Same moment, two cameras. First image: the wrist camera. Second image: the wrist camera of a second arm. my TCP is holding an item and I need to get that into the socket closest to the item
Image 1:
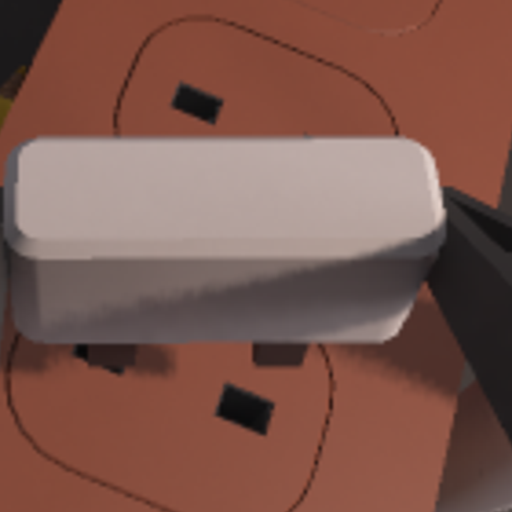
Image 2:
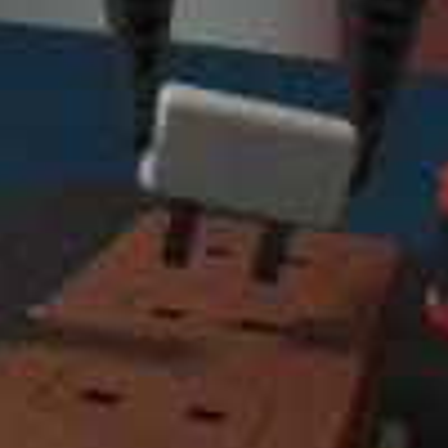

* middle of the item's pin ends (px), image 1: (193, 354)
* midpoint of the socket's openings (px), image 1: (173, 379)
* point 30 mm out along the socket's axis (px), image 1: (237, 294)
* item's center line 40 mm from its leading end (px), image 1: (222, 194)
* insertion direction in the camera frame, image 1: [-0.18, 0.46, 0.87]
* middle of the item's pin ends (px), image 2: (217, 272)
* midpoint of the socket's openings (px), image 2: (213, 319)
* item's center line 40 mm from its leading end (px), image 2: (261, 113)
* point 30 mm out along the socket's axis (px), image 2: (219, 200)
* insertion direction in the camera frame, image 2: [-0.03, 0.98, 0.20]
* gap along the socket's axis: 11.8 mm
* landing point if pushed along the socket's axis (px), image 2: (215, 318)
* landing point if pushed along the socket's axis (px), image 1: (170, 384)

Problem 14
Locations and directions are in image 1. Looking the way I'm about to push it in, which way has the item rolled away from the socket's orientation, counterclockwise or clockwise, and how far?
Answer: Counterclockwise, 20°.

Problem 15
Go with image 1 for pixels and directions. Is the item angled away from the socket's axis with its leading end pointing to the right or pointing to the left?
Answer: right

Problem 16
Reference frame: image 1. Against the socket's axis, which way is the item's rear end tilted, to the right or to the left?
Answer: left

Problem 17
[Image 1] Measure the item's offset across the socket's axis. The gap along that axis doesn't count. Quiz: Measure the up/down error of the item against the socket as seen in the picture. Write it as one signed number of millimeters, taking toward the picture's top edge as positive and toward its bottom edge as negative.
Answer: -0.9 mm

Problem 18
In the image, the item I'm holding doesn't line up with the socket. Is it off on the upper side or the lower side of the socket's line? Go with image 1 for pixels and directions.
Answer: lower

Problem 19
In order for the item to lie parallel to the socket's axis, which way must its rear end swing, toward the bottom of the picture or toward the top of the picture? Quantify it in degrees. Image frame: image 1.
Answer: down, 4°

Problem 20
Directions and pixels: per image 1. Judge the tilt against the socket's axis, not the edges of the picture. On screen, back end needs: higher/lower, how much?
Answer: Lower, 4°

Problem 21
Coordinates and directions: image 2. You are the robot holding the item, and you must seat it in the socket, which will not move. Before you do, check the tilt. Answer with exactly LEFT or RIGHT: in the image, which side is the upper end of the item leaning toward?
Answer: RIGHT
